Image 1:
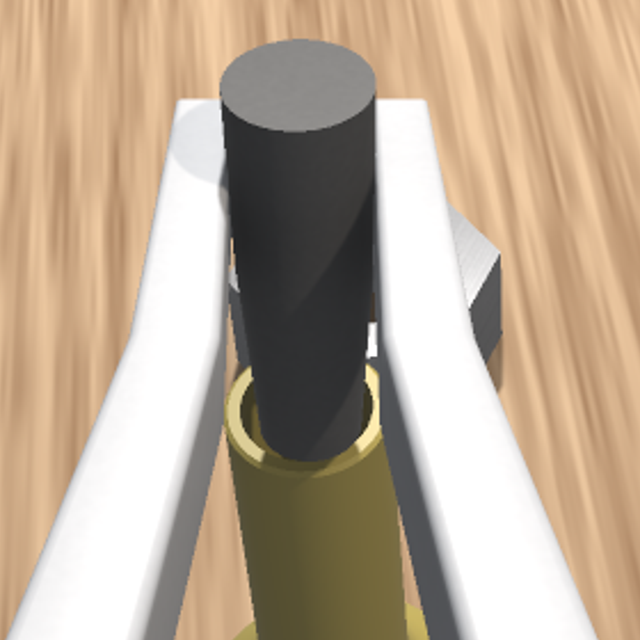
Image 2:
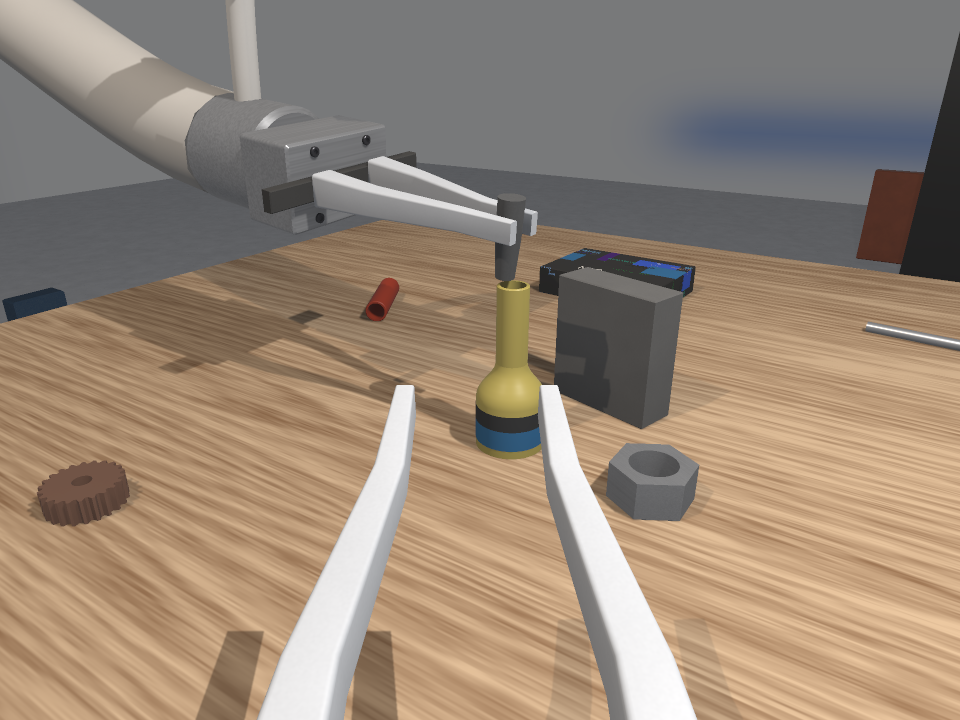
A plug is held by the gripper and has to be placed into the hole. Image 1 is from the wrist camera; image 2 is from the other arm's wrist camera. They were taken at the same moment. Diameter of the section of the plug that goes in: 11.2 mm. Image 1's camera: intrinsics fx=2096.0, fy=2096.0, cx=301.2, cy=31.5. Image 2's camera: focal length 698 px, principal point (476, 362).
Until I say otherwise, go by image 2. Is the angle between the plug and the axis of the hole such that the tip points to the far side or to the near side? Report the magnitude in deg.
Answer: Far side, 6°
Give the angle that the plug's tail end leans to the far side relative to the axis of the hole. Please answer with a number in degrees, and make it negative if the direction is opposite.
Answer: -6
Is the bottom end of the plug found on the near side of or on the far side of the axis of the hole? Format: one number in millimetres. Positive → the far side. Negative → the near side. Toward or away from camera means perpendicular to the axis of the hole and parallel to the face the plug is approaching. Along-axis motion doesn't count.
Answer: +1.9
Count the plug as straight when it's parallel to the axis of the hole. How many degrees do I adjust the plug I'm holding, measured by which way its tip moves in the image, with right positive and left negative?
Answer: 4°
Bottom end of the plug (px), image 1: (310, 424)
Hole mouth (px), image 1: (306, 407)
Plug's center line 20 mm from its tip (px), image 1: (303, 244)
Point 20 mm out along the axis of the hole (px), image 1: (288, 250)
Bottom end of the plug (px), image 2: (504, 277)
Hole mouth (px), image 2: (513, 285)
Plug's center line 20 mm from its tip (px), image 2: (508, 233)
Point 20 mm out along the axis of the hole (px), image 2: (514, 240)
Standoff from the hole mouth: 2.9 mm
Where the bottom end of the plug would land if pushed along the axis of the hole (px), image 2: (504, 283)
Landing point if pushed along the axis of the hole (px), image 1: (313, 445)
